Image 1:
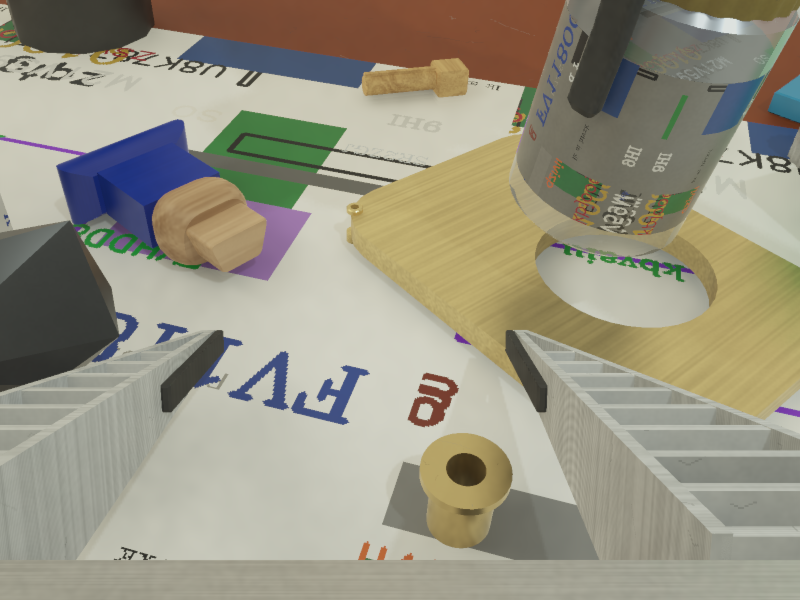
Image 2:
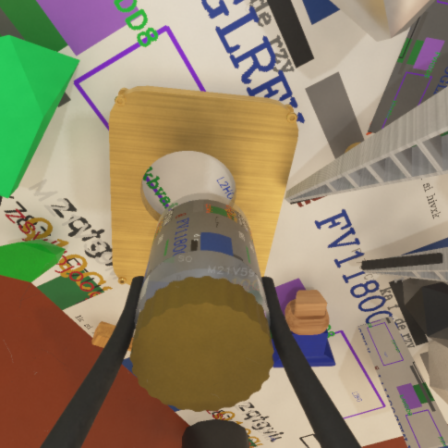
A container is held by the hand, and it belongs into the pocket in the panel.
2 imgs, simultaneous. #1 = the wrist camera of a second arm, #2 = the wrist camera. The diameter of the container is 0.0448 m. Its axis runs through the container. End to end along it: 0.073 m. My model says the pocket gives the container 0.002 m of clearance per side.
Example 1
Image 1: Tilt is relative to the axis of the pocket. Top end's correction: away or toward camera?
away
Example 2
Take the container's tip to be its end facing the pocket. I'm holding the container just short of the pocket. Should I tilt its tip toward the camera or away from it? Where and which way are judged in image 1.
Toward the camera.
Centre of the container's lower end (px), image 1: [592, 201]
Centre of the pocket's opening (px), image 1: [624, 266]
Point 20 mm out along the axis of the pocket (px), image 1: [642, 204]
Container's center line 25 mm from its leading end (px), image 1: [628, 119]
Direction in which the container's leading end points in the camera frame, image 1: [-0.16, 0.67, 0.72]
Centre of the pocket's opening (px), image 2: [188, 193]
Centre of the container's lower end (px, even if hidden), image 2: [203, 233]
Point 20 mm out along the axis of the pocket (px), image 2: [187, 217]
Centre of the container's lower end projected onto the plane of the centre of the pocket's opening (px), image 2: [203, 209]
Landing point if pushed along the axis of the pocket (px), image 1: [577, 260]
